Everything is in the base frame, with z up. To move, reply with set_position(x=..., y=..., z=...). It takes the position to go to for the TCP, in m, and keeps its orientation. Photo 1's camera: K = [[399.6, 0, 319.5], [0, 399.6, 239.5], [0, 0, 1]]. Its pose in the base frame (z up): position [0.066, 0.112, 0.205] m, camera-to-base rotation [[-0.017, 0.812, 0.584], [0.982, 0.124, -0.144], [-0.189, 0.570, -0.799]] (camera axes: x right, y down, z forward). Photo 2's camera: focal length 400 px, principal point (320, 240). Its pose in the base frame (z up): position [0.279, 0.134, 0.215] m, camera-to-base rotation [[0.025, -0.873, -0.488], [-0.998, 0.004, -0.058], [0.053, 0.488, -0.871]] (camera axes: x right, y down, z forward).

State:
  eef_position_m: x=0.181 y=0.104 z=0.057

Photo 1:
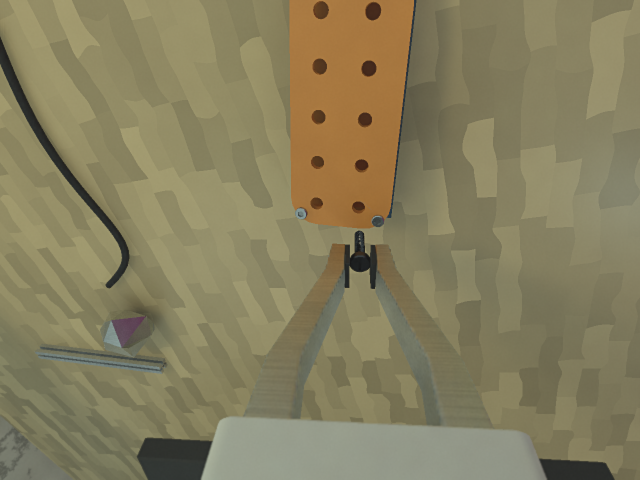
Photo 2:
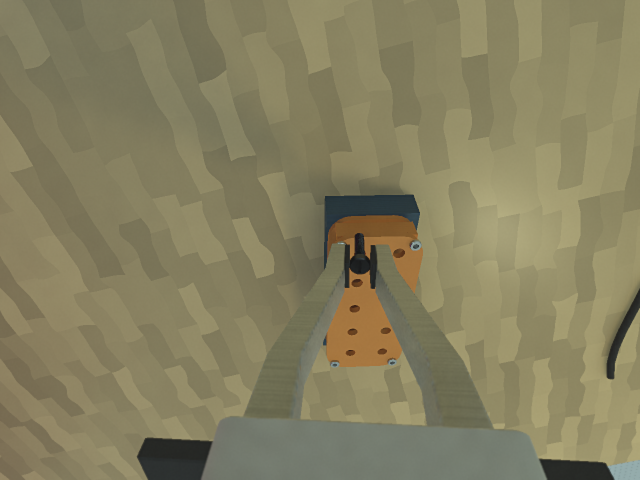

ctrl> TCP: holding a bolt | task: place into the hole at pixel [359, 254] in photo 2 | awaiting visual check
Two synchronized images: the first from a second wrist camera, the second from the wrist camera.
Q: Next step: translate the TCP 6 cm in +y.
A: set_position(x=0.181, y=0.164, z=0.057)
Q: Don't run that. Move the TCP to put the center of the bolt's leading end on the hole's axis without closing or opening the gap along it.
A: set_position(x=0.168, y=0.102, z=0.055)
